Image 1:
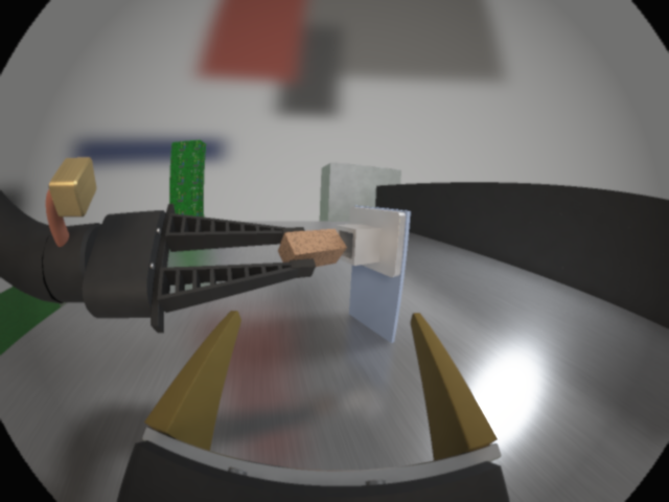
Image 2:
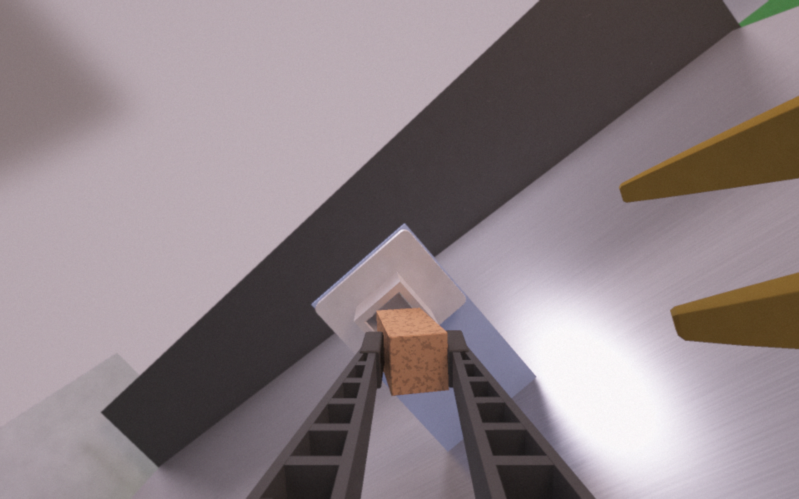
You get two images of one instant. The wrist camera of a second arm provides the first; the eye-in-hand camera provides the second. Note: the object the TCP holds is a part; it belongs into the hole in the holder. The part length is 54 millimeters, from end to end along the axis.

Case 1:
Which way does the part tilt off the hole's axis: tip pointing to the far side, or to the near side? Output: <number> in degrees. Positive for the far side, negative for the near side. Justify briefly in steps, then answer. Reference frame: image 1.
If it were straight, the part would be seen about 58° from end-on
It's seen about 52° from end-on
Its tail end leans 58 - 52 = 6° to the near side, so its tip points to the far side
So: +6
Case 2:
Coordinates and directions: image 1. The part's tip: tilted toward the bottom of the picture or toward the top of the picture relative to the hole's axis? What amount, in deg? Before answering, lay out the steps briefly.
Tip at (335, 246)
50 mm back along its center line: (290, 252)
If it were straight, that would be at (287, 250)
The difference has a component of 1.9 px toward the bottom of the picture
At about 1.16 px/mm, that's 1.9 / 1.16 = 1.6 mm
Its tail end leans asin(1.6 / 50) = 2° that way, so its tip points toward the top of the picture
So: Up, 2°
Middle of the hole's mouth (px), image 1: (344, 244)
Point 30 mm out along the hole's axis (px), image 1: (317, 246)
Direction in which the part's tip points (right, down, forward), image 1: [0.77, -0.10, 0.63]
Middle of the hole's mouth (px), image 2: (396, 323)
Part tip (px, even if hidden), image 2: (399, 330)
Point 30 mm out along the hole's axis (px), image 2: (400, 342)
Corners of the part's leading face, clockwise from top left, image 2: (377, 311), (418, 308), (420, 350), (378, 353)
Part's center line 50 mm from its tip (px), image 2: (417, 360)
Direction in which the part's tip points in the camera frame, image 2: [-0.14, -0.02, 0.99]
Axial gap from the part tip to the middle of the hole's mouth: 10.3 mm
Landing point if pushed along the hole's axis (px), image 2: (397, 325)
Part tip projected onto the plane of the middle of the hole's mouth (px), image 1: (344, 245)
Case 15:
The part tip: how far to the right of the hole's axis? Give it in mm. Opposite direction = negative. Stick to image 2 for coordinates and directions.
+0.5
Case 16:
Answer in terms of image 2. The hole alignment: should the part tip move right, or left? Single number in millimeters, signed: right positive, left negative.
-0.5
